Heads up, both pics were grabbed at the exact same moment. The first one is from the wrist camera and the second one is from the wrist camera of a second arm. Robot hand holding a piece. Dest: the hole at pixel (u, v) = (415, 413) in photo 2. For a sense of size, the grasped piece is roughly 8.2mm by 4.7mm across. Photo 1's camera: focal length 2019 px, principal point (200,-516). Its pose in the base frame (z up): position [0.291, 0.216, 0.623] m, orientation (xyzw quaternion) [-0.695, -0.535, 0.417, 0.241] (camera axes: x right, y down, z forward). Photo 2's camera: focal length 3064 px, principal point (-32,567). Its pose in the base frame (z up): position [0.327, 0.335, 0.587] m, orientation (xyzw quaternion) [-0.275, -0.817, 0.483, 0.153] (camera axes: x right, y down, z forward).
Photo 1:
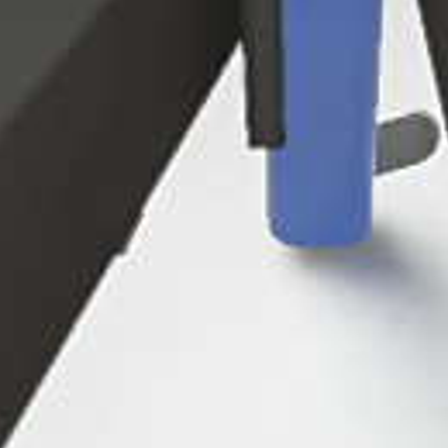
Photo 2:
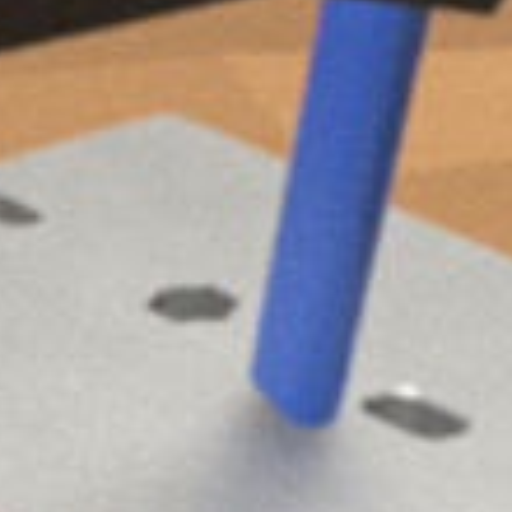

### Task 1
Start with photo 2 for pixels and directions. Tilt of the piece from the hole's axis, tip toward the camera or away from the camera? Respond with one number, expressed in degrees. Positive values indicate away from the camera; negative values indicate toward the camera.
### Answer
16

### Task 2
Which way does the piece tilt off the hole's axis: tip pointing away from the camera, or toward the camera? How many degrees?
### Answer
Away, 16°

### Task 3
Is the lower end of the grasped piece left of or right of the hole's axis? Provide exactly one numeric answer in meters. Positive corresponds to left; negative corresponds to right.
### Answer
0.009

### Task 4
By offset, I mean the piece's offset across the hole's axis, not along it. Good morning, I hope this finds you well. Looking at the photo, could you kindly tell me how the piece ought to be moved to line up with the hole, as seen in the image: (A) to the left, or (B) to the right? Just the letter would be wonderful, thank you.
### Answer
B

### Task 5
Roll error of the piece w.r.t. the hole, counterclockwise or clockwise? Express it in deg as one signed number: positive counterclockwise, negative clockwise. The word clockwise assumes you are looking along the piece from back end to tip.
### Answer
-5

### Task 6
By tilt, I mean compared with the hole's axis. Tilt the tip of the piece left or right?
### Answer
Right

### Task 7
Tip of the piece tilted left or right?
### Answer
Left
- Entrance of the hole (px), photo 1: (386,143)
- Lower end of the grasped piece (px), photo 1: (319,219)
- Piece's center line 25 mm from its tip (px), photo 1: (323,21)
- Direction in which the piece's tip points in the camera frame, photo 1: [0.02, 0.78, 0.62]
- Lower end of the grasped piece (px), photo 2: (294,389)
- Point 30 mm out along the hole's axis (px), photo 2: (439,10)
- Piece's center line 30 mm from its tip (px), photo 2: (366,50)
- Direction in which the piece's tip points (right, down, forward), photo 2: [-0.08, 0.69, 0.72]
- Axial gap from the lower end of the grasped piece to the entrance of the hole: 0.001 m
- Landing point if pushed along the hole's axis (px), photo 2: (293,407)
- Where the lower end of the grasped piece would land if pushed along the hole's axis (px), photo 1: (324,229)

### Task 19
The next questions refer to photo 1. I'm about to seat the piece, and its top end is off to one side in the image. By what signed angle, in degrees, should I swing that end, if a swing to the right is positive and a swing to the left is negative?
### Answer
-15°
